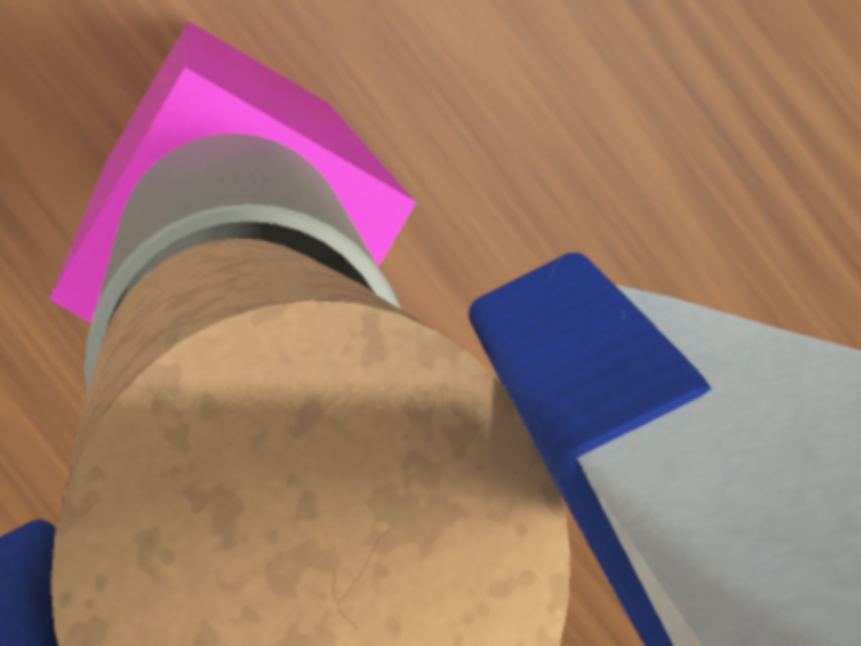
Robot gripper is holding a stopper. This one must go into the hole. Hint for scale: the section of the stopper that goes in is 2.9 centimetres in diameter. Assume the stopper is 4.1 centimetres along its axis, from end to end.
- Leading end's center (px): (237,383)
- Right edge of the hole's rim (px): (394,351)
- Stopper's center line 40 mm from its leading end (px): (313,562)
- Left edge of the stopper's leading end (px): (95,404)
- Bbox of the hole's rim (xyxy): [101, 222, 394, 514]
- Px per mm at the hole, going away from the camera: 9.9
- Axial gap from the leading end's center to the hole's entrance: 10 mm
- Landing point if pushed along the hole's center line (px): (234,348)

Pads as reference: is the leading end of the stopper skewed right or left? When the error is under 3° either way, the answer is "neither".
Left

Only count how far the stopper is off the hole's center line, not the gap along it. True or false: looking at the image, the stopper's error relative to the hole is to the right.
False

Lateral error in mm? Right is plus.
-1 mm

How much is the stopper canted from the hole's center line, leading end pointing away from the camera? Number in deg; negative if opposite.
5

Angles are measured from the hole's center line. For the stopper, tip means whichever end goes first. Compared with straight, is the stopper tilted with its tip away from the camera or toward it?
It's tilted with its tip away from the camera.

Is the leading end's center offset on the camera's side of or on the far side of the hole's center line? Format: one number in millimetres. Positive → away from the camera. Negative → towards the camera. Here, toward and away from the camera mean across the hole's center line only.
-2

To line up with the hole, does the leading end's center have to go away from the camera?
Yes
